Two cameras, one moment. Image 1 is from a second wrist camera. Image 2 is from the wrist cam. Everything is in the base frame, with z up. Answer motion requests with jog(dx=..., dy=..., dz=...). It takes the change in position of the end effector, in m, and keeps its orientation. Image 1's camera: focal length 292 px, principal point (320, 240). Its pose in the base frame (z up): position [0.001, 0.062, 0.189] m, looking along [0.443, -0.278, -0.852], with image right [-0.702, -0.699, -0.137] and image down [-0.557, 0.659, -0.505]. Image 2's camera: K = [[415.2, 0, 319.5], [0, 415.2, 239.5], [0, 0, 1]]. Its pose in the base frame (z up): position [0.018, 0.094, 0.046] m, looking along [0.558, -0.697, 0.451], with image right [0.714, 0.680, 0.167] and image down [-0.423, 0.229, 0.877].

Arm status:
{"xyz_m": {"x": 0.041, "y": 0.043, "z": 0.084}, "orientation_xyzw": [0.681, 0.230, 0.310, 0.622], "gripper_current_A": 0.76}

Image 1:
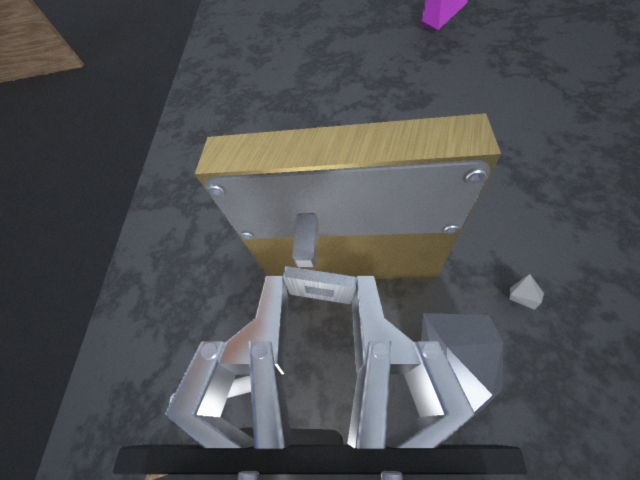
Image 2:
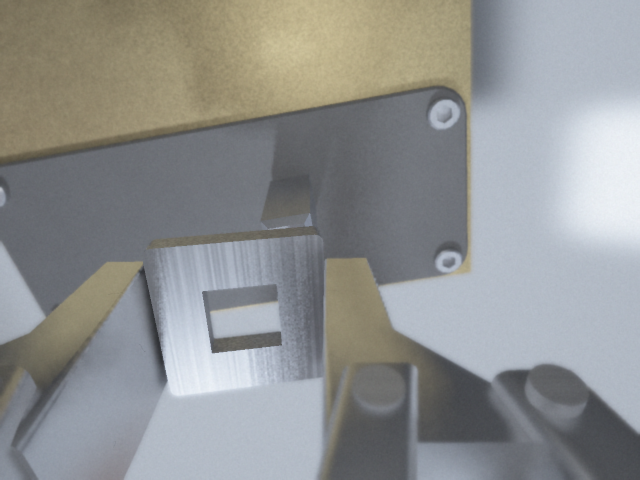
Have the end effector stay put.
jog(dx=0.000, dy=0.000, dz=0.000)

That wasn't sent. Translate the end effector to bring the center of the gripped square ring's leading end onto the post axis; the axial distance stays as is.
jog(dx=0.006, dy=0.006, dz=-0.005)
